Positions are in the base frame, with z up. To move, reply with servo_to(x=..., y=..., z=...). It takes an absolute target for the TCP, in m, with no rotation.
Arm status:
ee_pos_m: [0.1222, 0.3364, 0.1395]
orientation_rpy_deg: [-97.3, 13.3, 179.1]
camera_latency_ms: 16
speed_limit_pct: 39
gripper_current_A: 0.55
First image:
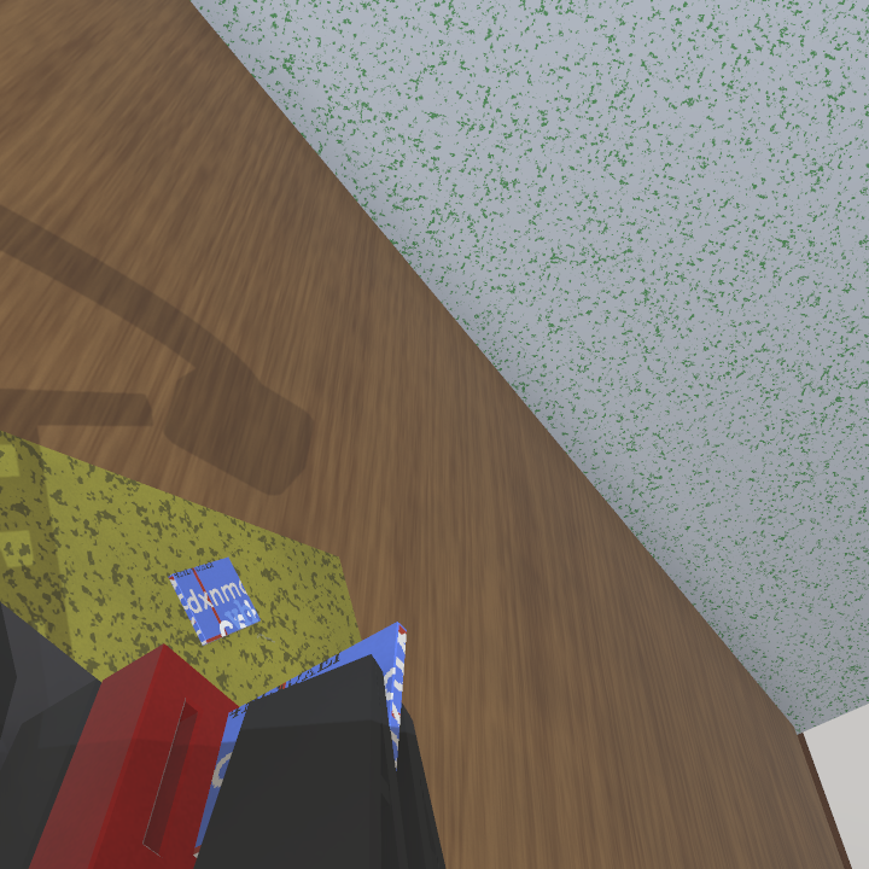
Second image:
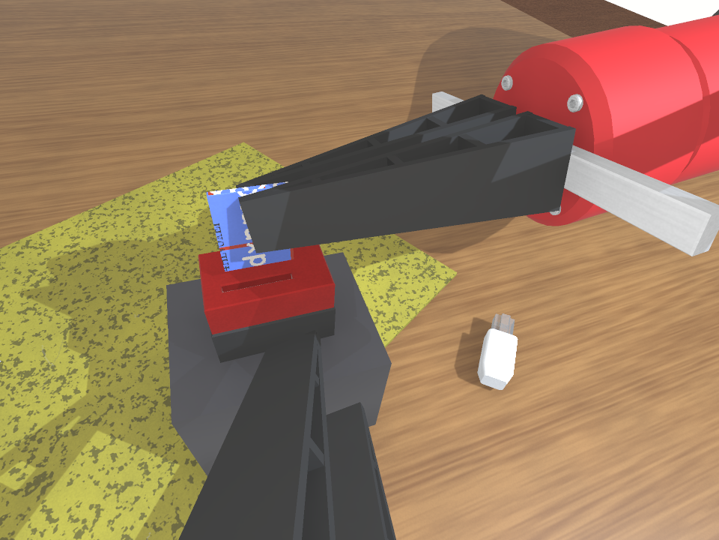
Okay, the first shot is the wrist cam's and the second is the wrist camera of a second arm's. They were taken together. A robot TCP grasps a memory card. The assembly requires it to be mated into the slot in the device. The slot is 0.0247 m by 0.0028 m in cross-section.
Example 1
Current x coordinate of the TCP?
0.1222

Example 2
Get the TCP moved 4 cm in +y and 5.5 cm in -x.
servo_to(x=0.0672, y=0.3764, z=0.1395)

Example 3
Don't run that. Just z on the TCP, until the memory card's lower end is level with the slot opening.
servo_to(x=0.1222, y=0.3364, z=0.1345)
